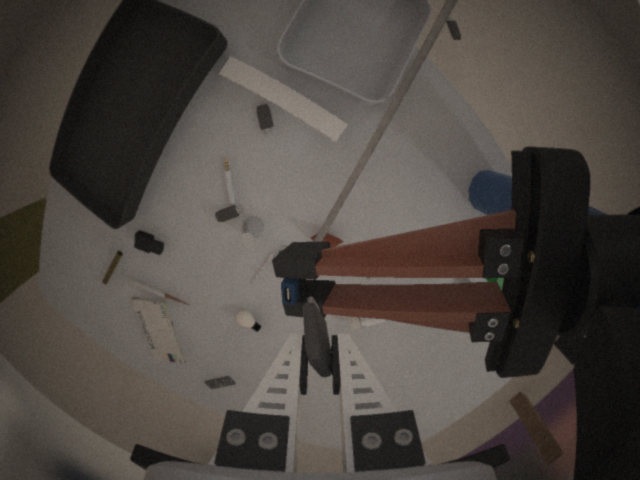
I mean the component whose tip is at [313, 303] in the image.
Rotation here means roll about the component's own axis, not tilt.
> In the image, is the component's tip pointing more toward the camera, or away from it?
Away
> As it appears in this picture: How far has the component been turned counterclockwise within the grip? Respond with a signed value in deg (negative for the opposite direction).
24
